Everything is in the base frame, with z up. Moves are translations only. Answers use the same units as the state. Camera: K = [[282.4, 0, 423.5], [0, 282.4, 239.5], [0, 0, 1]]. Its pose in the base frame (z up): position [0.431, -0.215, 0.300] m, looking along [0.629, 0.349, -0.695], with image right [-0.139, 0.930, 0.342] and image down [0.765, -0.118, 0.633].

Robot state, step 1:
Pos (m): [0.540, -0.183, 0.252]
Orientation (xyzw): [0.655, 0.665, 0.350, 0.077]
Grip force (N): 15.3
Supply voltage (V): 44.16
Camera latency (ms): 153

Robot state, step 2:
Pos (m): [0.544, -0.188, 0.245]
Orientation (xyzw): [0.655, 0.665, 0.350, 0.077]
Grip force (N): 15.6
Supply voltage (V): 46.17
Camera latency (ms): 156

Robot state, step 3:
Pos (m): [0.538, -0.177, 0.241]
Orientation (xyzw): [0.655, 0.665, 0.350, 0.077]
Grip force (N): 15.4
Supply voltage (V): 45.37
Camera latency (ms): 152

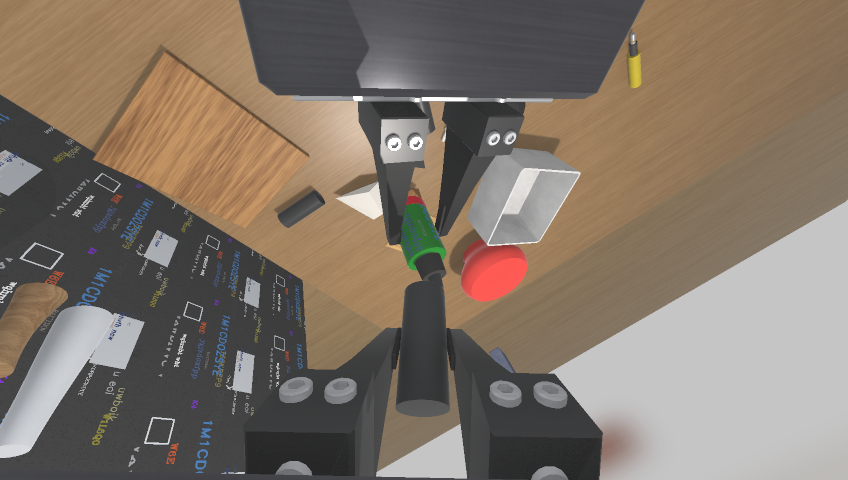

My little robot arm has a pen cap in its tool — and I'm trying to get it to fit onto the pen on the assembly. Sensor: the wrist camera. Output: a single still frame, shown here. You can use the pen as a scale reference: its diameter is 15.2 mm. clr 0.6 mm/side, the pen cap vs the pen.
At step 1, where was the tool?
[0.540, -0.183, 0.252]
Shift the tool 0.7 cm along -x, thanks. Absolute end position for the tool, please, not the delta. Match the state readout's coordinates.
[0.531, -0.177, 0.241]
